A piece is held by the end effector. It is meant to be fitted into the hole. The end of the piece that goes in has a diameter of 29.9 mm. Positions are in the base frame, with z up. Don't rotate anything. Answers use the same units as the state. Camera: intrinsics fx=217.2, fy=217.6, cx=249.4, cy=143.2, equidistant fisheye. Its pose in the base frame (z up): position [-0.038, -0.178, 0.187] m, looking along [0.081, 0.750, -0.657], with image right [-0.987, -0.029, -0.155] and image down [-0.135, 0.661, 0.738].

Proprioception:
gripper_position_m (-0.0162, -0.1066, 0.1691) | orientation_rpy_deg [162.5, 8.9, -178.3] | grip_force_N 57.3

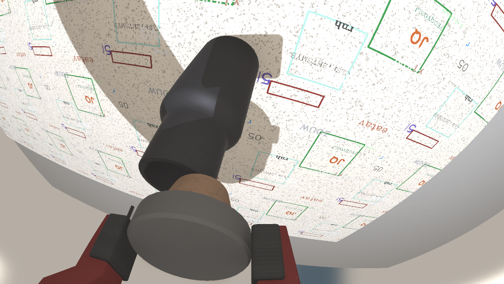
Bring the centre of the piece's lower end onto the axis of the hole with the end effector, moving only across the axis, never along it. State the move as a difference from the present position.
(0.0137, 0.0007, 0.0000)

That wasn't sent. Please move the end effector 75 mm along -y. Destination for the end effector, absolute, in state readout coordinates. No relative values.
(-0.0162, -0.1816, 0.1691)
